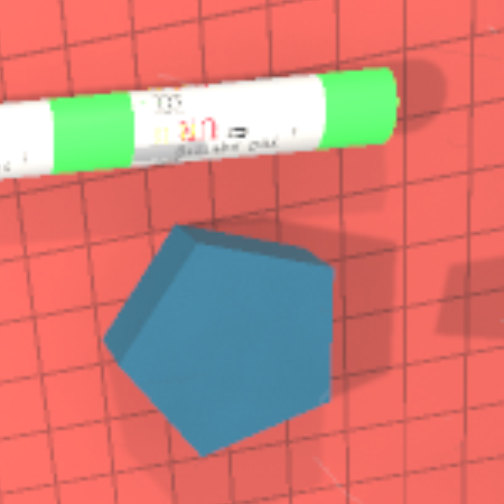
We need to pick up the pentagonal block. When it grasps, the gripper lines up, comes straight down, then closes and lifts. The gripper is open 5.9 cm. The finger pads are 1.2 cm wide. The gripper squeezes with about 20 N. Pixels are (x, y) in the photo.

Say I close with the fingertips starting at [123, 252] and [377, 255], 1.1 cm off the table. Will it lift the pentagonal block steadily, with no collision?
Yes
